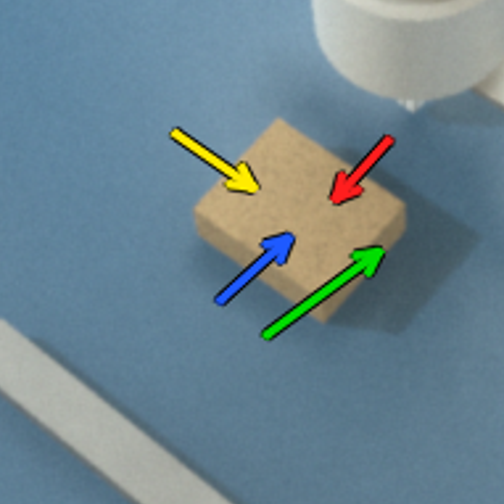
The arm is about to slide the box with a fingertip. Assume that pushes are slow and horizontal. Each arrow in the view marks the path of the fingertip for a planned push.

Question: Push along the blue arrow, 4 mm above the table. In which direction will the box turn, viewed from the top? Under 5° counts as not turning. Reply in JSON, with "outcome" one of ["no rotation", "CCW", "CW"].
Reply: {"outcome": "no rotation"}
